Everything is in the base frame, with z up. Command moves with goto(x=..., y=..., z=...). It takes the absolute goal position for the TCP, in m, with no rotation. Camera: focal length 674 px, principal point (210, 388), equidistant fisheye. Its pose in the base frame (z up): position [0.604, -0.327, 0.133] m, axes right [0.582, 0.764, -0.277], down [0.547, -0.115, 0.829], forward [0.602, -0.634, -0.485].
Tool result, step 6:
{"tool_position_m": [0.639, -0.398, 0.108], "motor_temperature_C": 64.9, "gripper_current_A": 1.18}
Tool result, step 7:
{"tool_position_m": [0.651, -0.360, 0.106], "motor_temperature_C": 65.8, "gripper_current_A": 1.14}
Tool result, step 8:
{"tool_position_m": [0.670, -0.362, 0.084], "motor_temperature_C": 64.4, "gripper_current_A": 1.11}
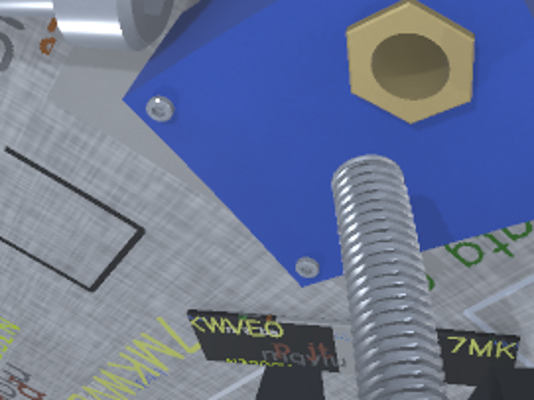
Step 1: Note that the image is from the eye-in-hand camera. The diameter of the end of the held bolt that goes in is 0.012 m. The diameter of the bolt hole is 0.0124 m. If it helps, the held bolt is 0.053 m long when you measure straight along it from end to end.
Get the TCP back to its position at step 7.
goto(x=0.651, y=-0.360, z=0.106)
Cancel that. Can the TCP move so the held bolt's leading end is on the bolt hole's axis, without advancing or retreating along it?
goto(x=0.659, y=-0.350, z=0.084)
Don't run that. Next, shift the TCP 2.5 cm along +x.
goto(x=0.695, y=-0.362, z=0.084)
